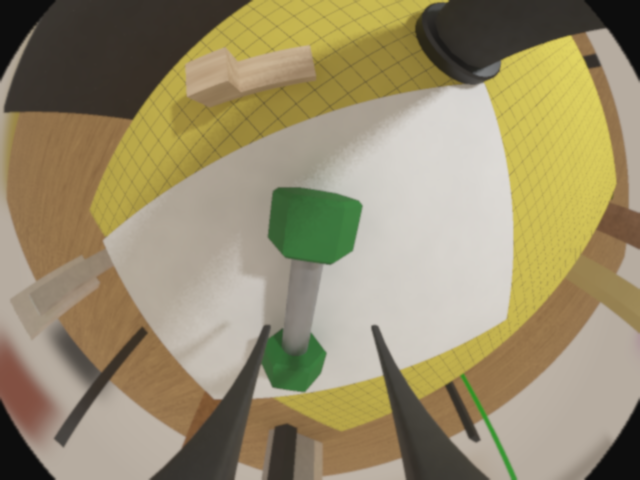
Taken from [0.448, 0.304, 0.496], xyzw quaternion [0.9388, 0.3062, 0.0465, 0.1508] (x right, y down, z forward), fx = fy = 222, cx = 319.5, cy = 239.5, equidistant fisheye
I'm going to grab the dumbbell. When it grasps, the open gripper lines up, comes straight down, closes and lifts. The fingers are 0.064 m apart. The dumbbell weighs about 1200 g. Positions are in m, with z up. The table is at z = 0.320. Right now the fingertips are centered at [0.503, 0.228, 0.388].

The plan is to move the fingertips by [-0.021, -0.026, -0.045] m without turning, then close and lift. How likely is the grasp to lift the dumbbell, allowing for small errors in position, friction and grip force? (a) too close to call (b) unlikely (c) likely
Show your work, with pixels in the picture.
Open fingertips: [245, 297] and [320, 300]
Their height above the table: 0.023 m
Way in: clear.
The fingers overlap it by 0.016 m from their tips.
Width at the pads: 0.024 m
Once gripped, the pads press on it about 5° from head-on.
Weight: about 1200 g
Center of mass: [300, 305], 0.002 m horizontally from the middle of where it's gripped
The pads can hold that.
Answer: c

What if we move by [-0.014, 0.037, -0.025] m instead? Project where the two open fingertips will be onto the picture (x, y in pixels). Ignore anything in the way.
[288, 257] and [384, 257]

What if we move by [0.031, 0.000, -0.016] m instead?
[311, 332] and [395, 329]
